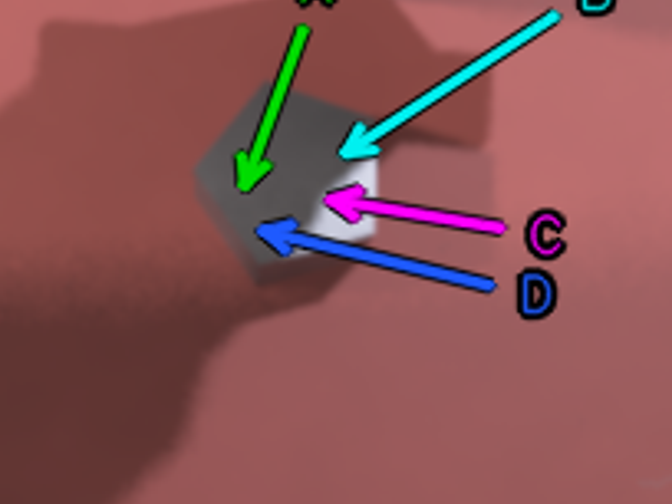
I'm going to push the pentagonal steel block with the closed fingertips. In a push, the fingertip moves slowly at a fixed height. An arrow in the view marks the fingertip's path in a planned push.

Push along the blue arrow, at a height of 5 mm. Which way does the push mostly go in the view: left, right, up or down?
left

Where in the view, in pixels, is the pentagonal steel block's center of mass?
[290, 187]

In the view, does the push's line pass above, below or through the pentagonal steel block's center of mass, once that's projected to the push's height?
Below it

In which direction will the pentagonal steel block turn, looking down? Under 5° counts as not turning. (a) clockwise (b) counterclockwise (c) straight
a
